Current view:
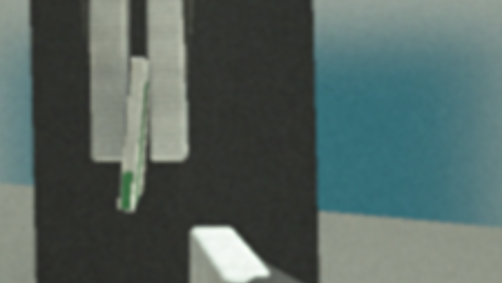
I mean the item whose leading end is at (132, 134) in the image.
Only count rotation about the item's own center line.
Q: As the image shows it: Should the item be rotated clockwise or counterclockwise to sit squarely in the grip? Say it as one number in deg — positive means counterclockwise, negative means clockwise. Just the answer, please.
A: +6
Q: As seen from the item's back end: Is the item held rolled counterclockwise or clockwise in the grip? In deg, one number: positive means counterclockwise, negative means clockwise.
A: +6
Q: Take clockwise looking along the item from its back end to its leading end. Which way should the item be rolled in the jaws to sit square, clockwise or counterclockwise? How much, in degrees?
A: 6 degrees clockwise
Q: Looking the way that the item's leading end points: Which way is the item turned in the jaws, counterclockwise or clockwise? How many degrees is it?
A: 6 degrees counterclockwise
